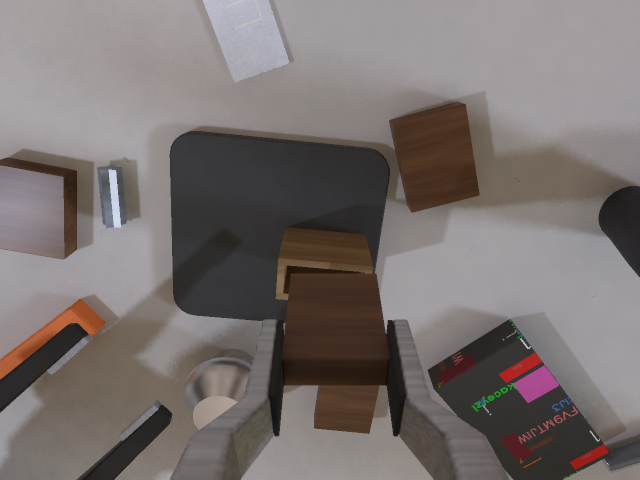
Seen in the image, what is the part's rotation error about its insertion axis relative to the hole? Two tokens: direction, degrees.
anticlockwise 6
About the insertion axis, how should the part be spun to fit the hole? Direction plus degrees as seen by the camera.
CW 6°
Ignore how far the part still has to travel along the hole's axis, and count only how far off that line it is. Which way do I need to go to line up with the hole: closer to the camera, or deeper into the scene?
Deeper into the scene.
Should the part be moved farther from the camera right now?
Yes
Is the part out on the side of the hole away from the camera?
No
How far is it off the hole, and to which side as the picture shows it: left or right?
3.6 mm to the right
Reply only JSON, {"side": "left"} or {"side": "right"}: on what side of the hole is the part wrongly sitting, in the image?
{"side": "right"}
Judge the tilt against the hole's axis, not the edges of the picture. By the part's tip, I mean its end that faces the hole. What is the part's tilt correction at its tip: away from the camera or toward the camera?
The tip needs 11° away from the camera.
